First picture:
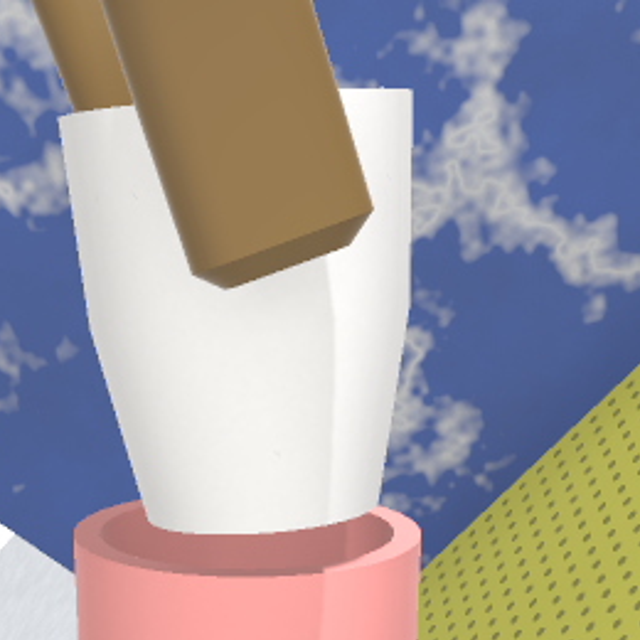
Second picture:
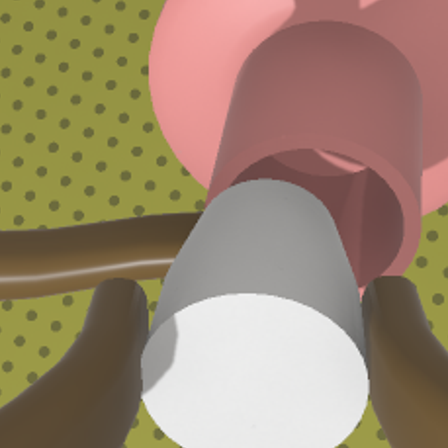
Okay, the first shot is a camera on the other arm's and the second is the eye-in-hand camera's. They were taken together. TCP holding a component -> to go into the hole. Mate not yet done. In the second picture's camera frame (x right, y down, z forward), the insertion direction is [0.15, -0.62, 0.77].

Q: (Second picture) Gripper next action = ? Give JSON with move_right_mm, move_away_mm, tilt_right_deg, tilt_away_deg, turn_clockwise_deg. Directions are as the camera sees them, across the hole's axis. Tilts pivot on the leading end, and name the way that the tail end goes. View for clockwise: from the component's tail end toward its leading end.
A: {"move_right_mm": 6.8, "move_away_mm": -1.0, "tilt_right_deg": -2, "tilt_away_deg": 4, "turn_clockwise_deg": 0}
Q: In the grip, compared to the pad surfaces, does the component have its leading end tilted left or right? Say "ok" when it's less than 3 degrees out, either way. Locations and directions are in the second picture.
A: Right
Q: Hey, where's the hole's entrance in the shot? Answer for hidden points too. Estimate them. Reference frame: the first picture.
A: (247, 529)
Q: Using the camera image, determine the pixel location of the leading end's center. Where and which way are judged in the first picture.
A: (262, 508)
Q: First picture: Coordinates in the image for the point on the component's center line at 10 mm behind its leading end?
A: (255, 405)
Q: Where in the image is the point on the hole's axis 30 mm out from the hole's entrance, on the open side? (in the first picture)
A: (247, 223)
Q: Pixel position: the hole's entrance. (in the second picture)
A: (311, 226)
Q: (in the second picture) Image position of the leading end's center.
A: (267, 238)
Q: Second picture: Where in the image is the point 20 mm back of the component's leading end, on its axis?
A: (259, 312)
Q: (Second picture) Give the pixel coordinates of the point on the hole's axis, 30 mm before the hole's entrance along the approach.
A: (295, 349)
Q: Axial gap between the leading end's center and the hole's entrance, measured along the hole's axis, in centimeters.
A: 0.38 cm
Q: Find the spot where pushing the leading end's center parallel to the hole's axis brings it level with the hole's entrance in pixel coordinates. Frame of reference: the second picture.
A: (269, 224)
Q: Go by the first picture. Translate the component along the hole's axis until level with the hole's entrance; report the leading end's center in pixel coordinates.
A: (262, 546)
